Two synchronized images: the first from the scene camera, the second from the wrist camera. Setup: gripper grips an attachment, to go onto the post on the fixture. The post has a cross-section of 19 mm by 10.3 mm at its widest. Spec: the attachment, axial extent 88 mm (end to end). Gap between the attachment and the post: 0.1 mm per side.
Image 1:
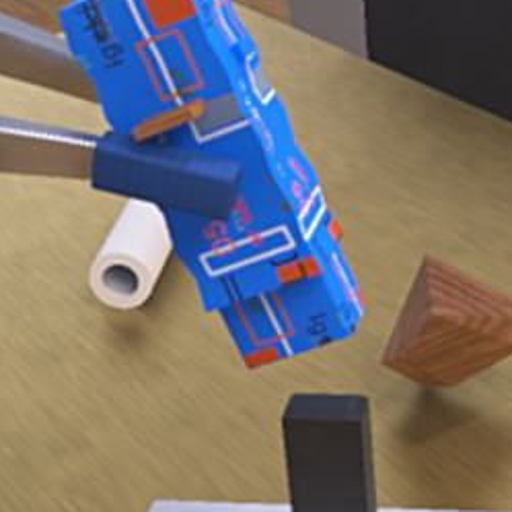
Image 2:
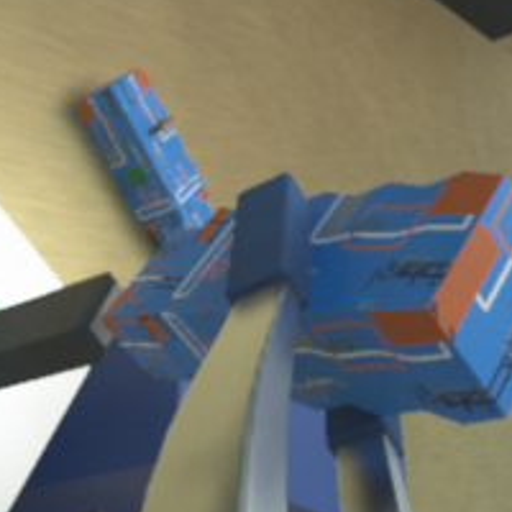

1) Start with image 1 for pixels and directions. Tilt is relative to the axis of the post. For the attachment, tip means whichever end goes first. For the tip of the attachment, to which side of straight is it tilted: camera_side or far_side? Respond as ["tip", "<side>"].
["tip", "camera_side"]
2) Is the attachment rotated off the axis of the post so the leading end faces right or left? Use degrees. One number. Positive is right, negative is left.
+19.6
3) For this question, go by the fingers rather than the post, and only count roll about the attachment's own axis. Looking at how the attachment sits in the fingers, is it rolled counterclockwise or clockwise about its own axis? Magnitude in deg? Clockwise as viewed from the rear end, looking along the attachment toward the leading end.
Counterclockwise, 2.0°
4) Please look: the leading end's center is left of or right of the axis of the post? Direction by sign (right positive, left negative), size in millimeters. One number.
-2
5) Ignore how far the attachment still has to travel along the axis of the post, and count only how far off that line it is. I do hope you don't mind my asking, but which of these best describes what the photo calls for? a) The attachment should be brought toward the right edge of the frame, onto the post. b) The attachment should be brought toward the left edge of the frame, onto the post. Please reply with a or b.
a
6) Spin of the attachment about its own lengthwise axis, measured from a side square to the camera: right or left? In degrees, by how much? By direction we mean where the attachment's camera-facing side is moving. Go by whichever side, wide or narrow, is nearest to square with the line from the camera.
Left, 21.9°
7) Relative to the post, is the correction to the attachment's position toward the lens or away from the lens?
Toward the lens
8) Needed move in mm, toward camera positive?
1 mm
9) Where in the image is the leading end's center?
(308, 336)
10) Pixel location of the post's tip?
(324, 400)
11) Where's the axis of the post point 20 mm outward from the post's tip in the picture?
(317, 325)
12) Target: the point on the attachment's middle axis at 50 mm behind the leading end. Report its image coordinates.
(211, 140)
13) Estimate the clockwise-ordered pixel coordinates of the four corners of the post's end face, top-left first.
(296, 392), (358, 394), (353, 408), (290, 406)
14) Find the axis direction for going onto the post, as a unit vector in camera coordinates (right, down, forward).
[0.02, 0.88, 0.47]
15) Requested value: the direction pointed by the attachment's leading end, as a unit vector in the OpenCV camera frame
[0.37, 0.86, 0.35]
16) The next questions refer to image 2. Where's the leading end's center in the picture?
(165, 302)
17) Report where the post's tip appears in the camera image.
(111, 313)
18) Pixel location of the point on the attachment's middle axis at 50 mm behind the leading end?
(326, 297)
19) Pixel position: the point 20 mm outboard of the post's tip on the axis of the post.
(182, 292)
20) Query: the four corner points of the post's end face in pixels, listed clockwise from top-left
(117, 281), (132, 301), (106, 348), (89, 327)
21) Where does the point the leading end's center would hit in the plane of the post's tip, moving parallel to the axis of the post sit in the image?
(105, 320)
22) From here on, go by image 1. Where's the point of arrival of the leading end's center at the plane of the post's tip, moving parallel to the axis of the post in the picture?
(314, 399)
